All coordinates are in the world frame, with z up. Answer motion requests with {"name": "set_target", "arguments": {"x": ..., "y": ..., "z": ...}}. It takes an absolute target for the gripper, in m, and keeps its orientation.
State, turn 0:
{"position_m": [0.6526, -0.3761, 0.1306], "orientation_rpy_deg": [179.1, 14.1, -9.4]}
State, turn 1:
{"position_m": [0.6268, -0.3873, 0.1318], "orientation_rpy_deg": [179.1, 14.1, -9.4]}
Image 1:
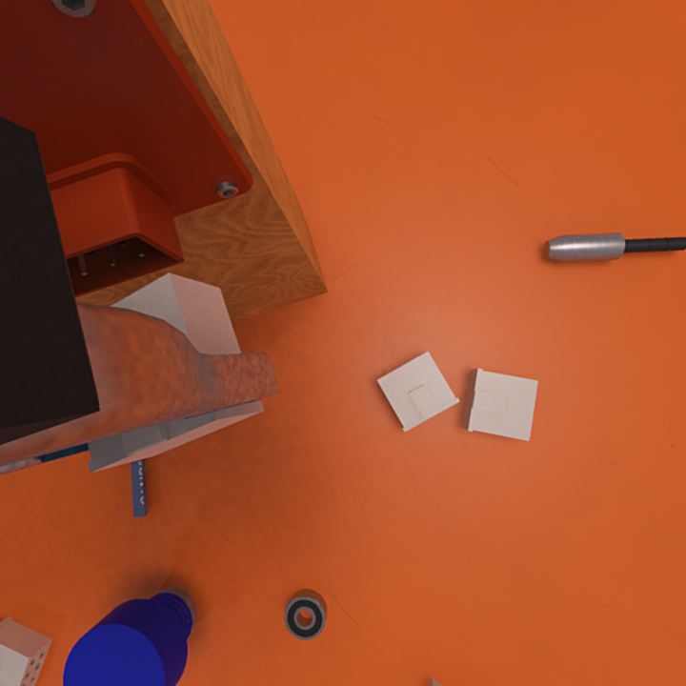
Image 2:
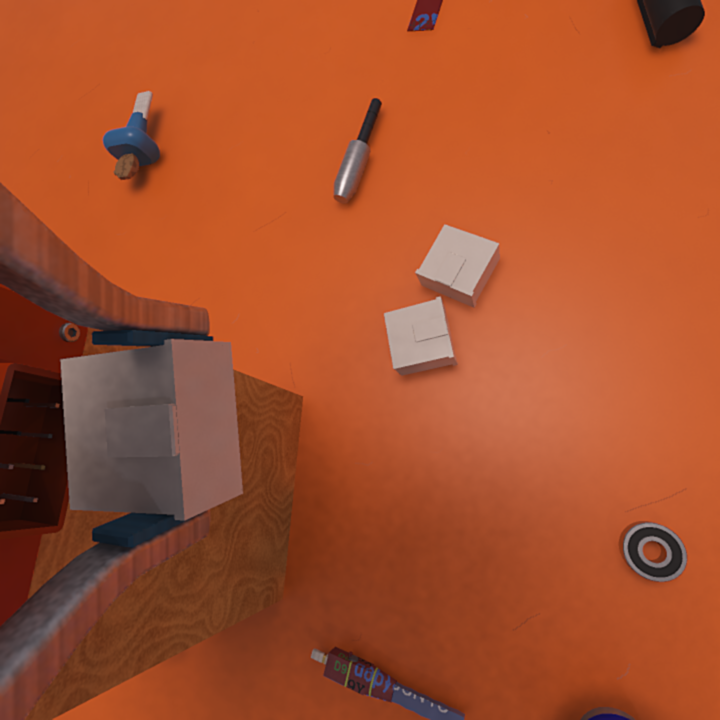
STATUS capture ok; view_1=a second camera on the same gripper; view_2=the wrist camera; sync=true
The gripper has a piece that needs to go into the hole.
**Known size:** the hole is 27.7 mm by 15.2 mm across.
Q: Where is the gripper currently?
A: [0.6268, -0.3873, 0.1318]
